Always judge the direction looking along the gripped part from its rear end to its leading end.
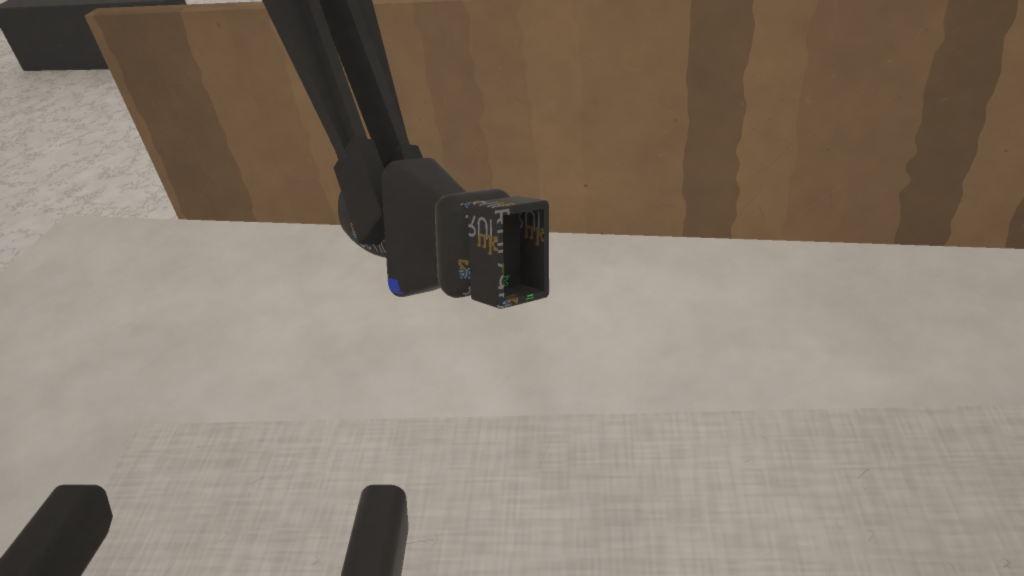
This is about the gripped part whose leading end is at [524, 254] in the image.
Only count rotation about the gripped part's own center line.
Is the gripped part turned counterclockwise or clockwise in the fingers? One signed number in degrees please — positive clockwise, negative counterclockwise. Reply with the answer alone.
+10
